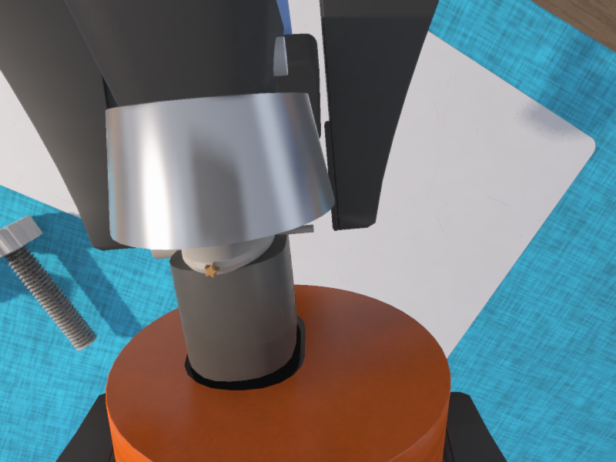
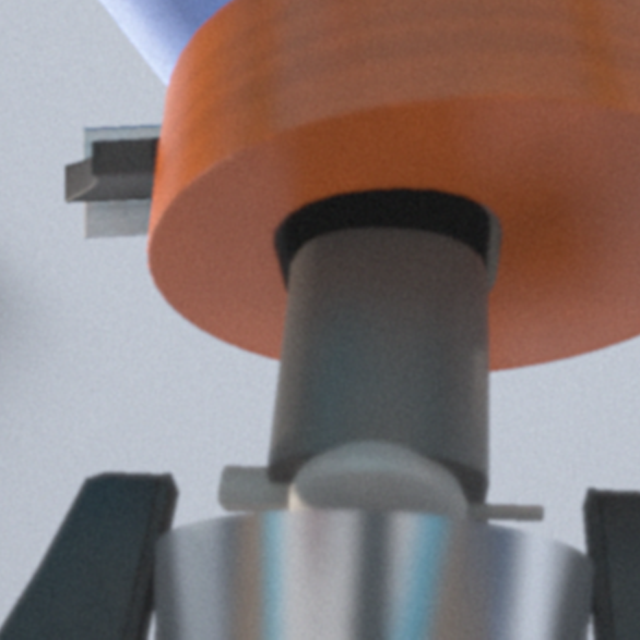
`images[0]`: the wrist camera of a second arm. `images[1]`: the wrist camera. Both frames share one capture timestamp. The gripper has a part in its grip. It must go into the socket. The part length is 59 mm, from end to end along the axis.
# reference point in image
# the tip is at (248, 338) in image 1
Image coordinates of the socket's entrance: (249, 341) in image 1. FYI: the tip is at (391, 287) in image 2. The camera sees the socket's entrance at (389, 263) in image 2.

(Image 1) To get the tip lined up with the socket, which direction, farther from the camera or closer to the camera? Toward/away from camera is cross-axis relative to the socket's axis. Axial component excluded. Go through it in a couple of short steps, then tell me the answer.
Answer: Image 1: tip at (248, 338), socket at (249, 341)
Image 2: tip at (391, 287), socket at (389, 263)
Let g be the gap along the axis, d the offset away from image 1's camera, and s the offset to the right in image 1
s ≈ -0.3 mm
In image 1 it looks 0.5 mm out along the axis: 0.86 g + 0.51 d = 0.5
In image 2 it looks 2.6 mm out along the axis: 0.9 g - 0.43 d - 0.08 s = 2.6
Solving: g = 1.8 mm, d = -2.1 mm
Final answer: farther
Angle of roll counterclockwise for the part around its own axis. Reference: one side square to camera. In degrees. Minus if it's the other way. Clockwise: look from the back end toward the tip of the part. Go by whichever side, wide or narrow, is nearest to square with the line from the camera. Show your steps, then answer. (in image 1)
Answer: Across its tip, its midline runs from (201, 342) to (295, 334)
Square to the camera, that would run from (200, 347) to (294, 329)
So it's rolled about 12° clockwise
Final answer: -12
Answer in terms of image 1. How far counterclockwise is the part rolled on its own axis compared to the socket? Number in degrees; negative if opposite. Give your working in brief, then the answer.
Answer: Across its tip, its midline runs from (201, 342) to (295, 334)
Matched to the socket, that would run from (201, 342) to (295, 334)
So it's rolled about 0°
Final answer: 0
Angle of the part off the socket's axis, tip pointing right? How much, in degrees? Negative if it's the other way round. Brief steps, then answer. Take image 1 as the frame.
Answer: Tip at (248, 338)
50 mm back along its center line: (208, 75)
If it were straight, that would be at (235, 74)
The difference has a component of 27.1 px left
At about 6.1 px/mm, that's 27.1 / 6.1 = 4.4 mm
Its back end leans asin(4.4 / 50) = 5° that way, so its tip points right
Final answer: 5
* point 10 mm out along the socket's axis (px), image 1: (247, 297)
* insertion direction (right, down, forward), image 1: [0.00, 0.96, 0.29]
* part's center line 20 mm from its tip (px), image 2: (380, 485)
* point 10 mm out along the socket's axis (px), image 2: (393, 355)
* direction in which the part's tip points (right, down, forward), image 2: [0.04, -0.82, 0.58]
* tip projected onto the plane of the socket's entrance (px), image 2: (391, 272)
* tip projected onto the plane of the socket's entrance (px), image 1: (248, 346)
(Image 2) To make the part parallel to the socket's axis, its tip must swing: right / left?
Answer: left
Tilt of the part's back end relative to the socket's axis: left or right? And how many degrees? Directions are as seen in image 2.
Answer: 5 deg left
